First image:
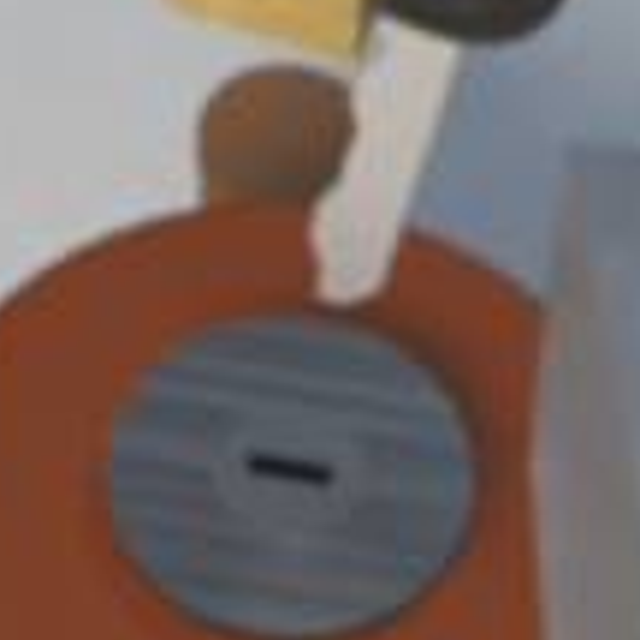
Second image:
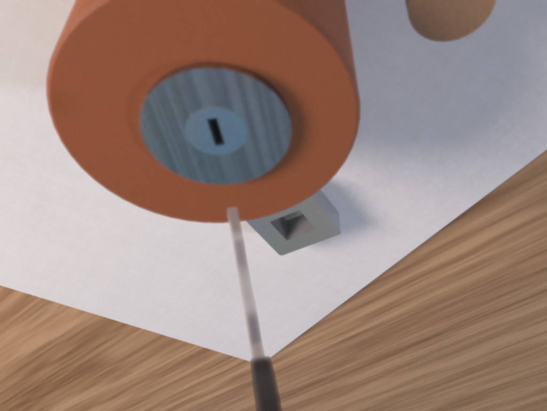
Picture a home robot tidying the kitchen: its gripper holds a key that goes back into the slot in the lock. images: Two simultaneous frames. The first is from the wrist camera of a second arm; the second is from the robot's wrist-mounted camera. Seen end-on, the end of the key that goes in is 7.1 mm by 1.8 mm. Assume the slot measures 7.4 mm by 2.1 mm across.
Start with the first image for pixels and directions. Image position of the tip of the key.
[332, 292]
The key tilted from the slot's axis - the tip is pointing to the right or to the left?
left
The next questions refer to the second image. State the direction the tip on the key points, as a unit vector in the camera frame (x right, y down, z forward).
[-0.18, -0.80, 0.57]
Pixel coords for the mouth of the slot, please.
[216, 131]
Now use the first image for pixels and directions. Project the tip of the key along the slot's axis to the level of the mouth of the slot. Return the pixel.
[319, 432]
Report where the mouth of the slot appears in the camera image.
[289, 469]
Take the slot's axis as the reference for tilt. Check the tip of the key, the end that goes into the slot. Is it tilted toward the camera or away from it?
Toward the camera
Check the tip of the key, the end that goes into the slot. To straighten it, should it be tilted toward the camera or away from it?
Away from it
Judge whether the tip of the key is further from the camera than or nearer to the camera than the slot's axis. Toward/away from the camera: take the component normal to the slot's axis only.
further
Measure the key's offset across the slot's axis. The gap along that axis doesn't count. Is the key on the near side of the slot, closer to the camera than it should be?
No
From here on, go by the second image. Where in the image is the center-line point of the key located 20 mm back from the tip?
[249, 306]
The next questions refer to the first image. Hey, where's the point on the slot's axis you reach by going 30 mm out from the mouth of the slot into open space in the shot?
[304, 266]
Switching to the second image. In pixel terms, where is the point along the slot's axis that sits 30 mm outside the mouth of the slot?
[204, 243]
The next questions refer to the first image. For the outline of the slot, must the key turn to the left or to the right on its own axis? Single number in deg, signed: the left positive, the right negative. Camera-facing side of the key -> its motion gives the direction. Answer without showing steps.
-10
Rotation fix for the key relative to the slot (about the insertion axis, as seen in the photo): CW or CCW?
CCW
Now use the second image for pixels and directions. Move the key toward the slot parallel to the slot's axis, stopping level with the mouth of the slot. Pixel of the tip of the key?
[237, 136]
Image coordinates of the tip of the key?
[232, 210]
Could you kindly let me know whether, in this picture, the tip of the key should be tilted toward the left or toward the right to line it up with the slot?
The tip should be tilted toward the right.
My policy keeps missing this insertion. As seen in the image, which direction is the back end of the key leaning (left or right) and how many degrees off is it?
Right, 11 degrees
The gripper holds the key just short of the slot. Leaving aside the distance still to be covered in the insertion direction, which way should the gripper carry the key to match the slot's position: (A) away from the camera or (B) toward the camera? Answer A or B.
B
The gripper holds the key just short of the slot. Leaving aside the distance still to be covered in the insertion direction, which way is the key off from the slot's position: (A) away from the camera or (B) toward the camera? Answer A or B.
A
